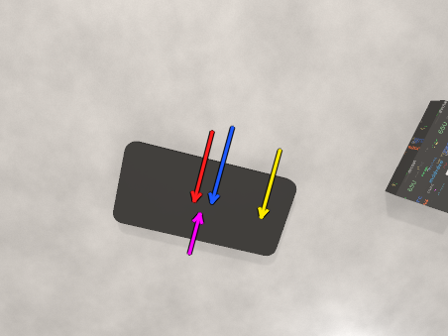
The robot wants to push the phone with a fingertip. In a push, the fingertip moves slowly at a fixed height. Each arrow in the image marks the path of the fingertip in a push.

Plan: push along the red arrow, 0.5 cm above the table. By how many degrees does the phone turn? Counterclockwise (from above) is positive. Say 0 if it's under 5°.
19
